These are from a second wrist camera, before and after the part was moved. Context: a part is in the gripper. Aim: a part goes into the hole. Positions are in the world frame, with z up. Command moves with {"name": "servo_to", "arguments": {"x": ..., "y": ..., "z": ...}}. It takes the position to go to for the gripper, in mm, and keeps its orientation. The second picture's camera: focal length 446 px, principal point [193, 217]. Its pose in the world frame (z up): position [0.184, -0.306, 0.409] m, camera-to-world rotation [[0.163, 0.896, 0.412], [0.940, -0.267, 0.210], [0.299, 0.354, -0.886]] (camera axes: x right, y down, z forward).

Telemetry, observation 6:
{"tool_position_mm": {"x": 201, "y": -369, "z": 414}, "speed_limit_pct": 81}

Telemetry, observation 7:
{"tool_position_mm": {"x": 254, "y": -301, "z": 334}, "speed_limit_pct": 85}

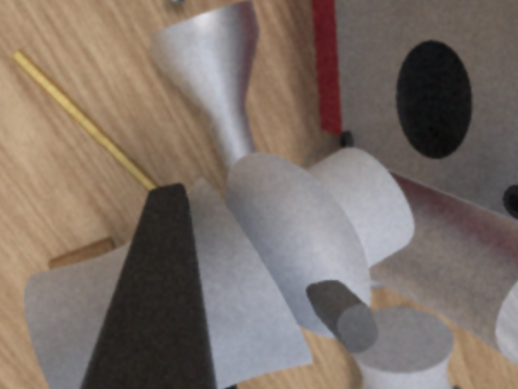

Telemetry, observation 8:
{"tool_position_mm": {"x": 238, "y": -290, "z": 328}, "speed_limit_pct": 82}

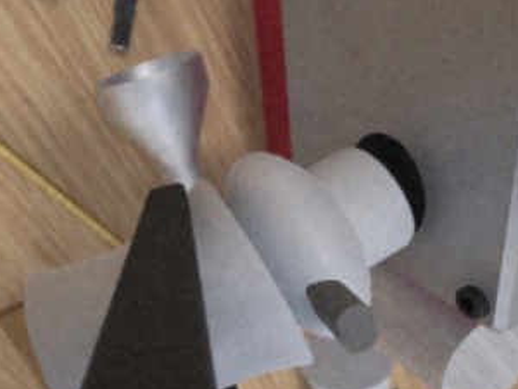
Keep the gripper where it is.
{"name": "servo_to", "arguments": {"x": 238, "y": -290, "z": 328}}

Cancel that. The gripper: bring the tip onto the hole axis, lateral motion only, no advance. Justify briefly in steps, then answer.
Now at {"x": 238, "y": -290, "z": 328}
Move by {"x": 0, "y": 0, "z": -2}
x: 238 + 0 = 238
y: -290 + 0 = -290
z: 328 - 2 = 326
Answer: {"name": "servo_to", "arguments": {"x": 238, "y": -290, "z": 326}}
